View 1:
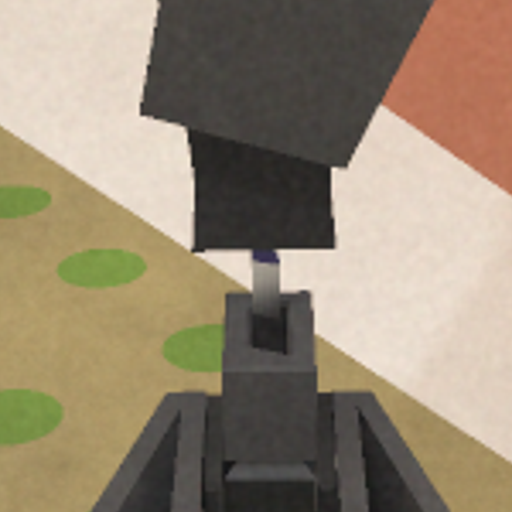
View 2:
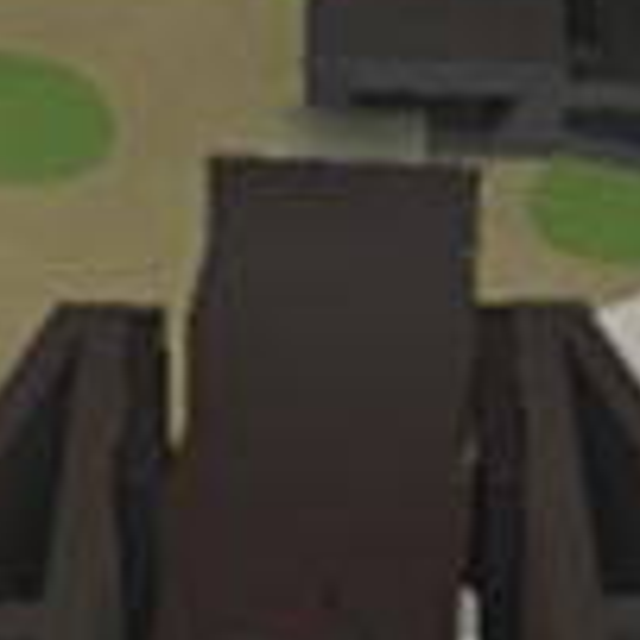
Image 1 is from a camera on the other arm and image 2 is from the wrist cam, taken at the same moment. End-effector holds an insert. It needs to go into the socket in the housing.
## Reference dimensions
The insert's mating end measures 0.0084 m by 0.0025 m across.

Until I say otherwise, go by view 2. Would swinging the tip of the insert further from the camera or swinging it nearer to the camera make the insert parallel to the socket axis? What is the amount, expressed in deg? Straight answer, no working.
further, 1 degree
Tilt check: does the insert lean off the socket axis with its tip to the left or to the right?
right
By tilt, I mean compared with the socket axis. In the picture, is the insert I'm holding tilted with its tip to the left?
No
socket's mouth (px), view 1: [269, 326]
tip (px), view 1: [266, 301]
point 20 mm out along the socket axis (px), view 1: [268, 119]
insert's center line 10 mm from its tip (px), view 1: [264, 201]
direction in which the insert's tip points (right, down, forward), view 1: [0.02, 0.92, 0.40]
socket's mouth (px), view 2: [432, 116]
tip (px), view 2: [354, 120]
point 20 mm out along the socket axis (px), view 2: [431, 391]
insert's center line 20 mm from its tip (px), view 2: [331, 400]
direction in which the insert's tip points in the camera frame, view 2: [0.05, -0.73, 0.68]
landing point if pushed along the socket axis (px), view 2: [354, 117]
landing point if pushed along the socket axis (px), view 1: [266, 303]
